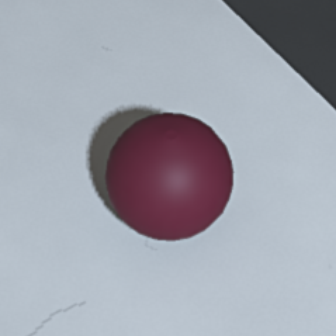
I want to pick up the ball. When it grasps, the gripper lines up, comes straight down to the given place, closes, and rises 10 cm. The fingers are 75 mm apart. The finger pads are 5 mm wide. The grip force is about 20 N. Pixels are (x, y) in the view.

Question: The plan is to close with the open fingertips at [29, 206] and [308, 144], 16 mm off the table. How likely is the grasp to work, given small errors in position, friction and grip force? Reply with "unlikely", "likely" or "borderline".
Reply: likely
